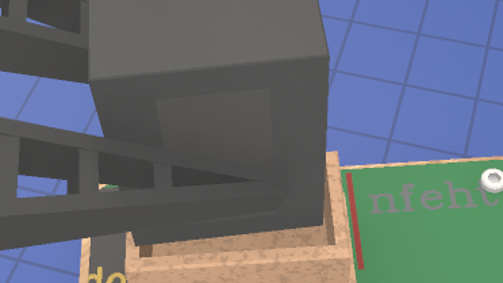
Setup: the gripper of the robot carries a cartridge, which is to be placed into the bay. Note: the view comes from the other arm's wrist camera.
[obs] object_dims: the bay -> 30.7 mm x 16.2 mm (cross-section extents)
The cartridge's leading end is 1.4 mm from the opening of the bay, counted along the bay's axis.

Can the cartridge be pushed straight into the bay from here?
No. Turn the cartridge 3° clockwise, as seen from its upper end. Move the cartridge 1 mm to the right and 1 mm toward the viewer. Then push it straight in.

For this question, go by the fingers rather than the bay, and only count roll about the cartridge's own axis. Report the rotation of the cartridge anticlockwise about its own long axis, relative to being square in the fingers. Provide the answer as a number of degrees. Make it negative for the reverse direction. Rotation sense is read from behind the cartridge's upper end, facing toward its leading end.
0
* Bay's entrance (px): [235, 207]
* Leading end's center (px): [225, 196]
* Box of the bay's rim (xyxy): [139, 160, 335, 257]
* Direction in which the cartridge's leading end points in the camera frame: [0.02, 0.58, 0.82]
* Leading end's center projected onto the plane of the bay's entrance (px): [226, 201]
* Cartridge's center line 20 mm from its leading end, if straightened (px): [216, 118]
